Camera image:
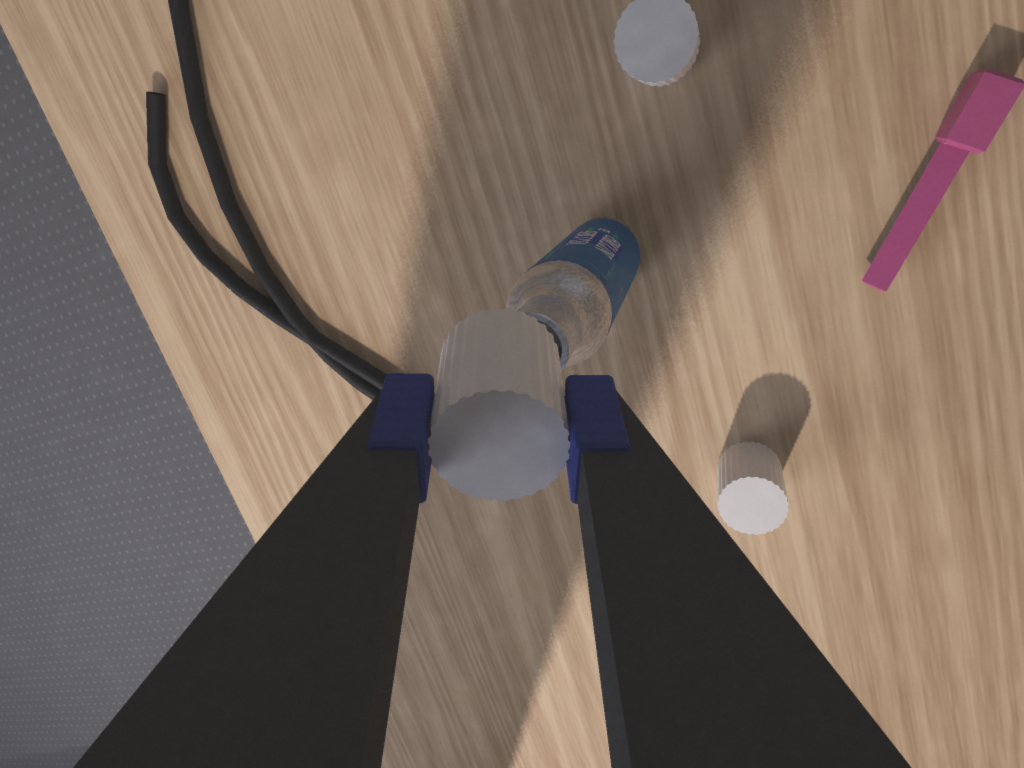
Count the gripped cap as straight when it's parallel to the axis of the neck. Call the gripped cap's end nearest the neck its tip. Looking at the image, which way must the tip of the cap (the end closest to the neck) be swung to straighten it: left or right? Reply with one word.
right
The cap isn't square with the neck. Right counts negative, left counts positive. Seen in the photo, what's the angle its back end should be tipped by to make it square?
15.9°
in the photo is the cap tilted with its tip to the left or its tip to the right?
left
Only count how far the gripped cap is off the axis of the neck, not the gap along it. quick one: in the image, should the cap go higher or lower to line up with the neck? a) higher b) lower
b
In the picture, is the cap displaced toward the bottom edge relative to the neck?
No
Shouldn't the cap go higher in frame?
No
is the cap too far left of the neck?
yes
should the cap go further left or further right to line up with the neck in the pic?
further right
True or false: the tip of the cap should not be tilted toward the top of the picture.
True
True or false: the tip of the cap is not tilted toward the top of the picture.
False
